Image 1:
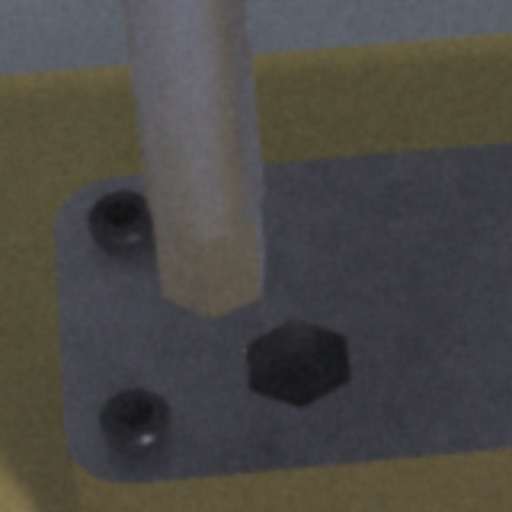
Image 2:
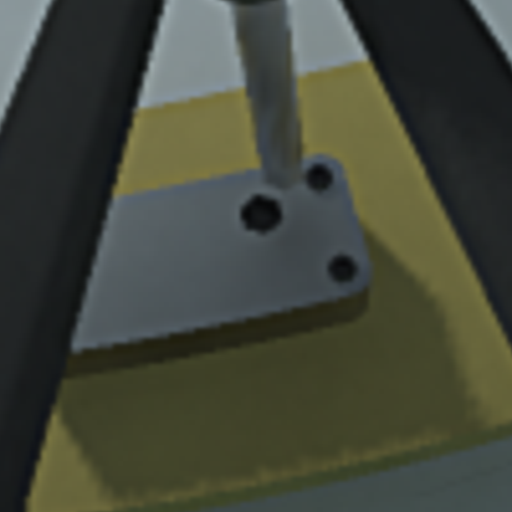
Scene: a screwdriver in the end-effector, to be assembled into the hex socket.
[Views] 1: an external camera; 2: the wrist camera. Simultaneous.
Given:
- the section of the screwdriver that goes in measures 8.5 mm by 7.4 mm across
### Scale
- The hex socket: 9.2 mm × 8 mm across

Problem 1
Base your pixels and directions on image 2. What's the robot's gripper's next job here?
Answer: Twist the screwdriver 7° anticlockwise, as seen from its top. Move the screwdriver 5.4 mm to the left and 2.3 mm toward the viewer. Then guide it straight in.
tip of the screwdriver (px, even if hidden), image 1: [214, 278]
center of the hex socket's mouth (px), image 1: [298, 363]
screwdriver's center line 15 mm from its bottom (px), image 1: [200, 149]
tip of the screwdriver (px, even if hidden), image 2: [283, 172]
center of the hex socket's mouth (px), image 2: [261, 214]
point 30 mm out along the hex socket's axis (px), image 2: [250, 150]
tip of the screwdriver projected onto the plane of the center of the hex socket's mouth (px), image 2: [286, 199]
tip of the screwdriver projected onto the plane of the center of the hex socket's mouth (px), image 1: [227, 388]
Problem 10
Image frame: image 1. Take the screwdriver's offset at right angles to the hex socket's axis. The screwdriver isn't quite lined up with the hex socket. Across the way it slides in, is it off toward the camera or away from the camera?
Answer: toward
